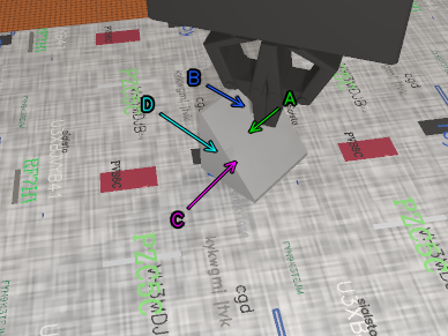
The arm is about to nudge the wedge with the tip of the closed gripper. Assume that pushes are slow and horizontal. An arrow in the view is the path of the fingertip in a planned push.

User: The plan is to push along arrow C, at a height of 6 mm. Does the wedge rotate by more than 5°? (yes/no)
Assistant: no
